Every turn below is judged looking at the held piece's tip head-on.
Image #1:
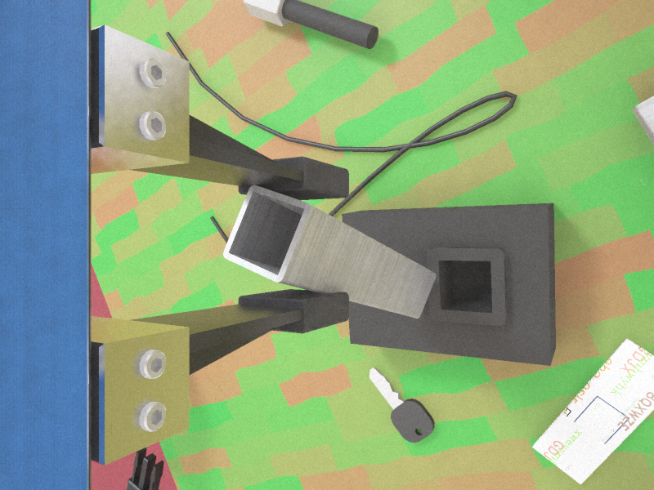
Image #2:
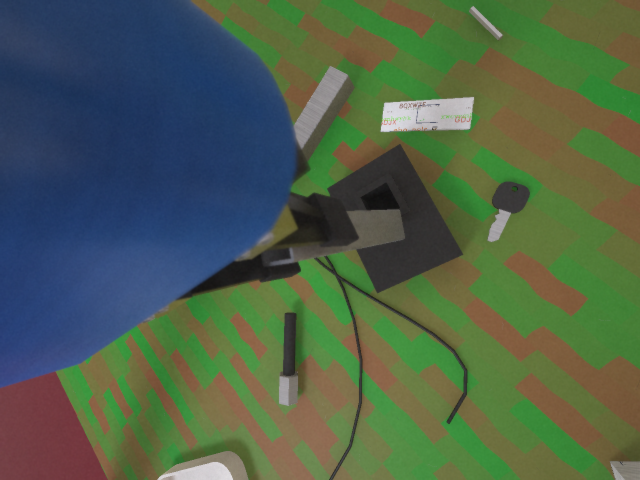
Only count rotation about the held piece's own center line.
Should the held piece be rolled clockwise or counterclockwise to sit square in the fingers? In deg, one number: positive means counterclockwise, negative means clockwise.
-18
